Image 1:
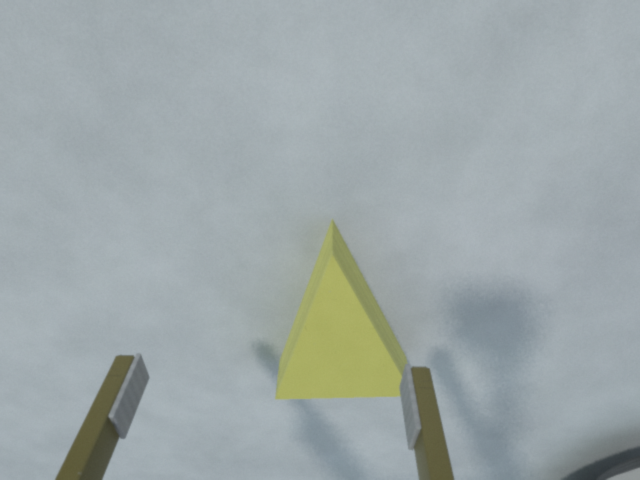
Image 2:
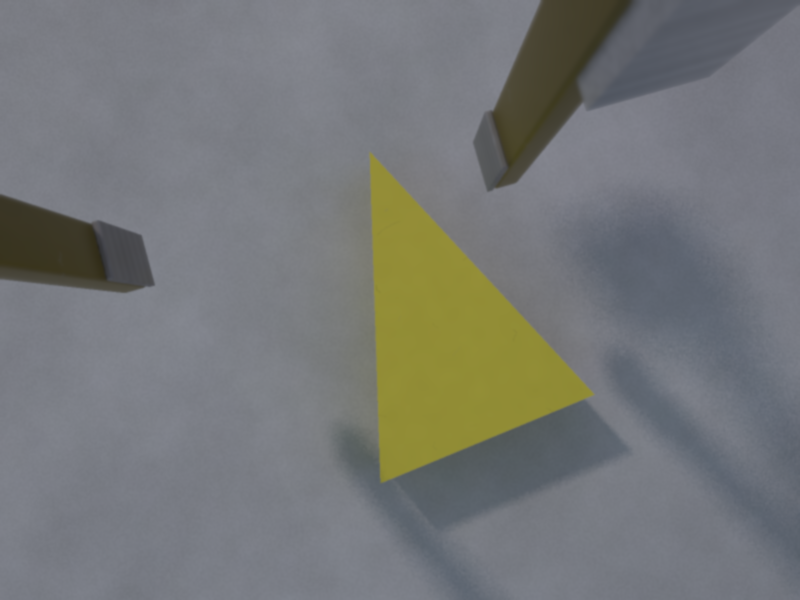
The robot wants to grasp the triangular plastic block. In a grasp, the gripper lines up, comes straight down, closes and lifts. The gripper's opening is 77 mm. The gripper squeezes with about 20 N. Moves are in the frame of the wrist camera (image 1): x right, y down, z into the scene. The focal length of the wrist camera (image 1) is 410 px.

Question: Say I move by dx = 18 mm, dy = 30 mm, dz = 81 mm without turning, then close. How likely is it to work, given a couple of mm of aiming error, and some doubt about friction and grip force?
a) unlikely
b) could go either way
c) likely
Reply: b

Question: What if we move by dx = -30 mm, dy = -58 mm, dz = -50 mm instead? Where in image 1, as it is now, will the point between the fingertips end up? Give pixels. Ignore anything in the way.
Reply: (76, 136)

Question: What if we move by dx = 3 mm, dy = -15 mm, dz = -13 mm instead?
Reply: (281, 328)

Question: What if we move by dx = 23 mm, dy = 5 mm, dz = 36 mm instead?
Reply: (344, 354)

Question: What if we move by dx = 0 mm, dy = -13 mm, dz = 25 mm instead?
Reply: (281, 313)
